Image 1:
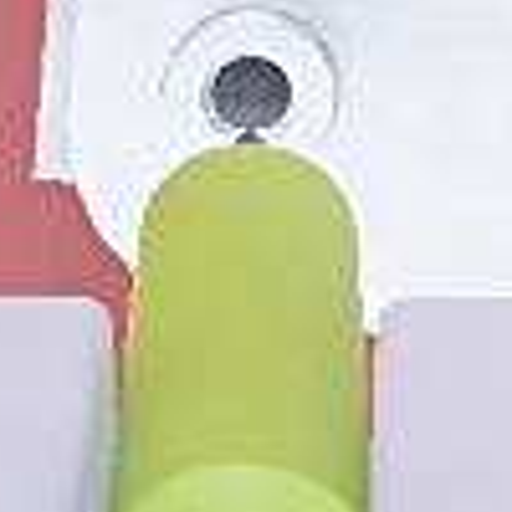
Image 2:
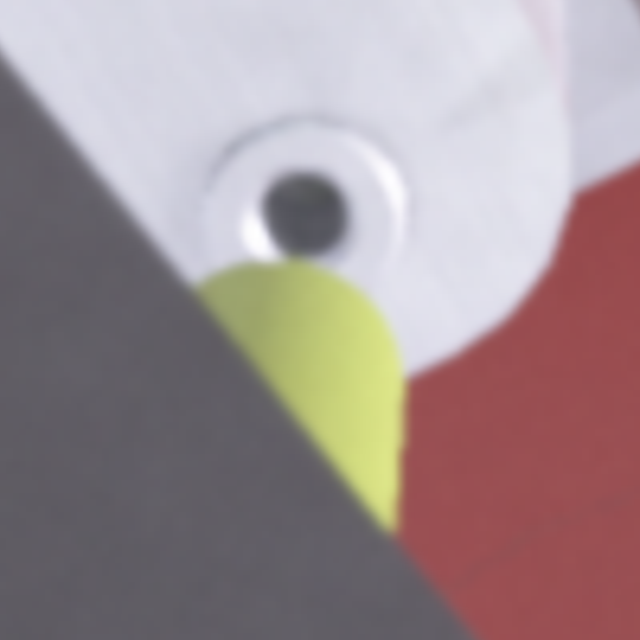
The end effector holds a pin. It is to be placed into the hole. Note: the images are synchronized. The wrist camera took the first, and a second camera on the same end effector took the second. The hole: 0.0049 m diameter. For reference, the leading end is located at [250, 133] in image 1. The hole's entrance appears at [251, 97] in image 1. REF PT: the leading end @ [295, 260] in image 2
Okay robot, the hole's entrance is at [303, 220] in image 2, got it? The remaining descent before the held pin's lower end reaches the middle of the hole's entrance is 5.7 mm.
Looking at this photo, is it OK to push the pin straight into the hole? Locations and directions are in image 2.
Yes. It's lined up and straight, so slide it straight in.
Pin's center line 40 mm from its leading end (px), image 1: [243, 475]
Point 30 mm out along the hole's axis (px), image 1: [246, 322]
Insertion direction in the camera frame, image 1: [-0.04, -0.40, 0.91]
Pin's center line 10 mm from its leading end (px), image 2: [283, 333]
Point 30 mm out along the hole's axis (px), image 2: [267, 453]
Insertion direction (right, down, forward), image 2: [0.03, -0.37, 0.93]
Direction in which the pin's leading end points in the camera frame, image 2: [0.03, -0.37, 0.93]
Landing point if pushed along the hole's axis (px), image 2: [301, 221]
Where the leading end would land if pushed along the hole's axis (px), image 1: [251, 95]
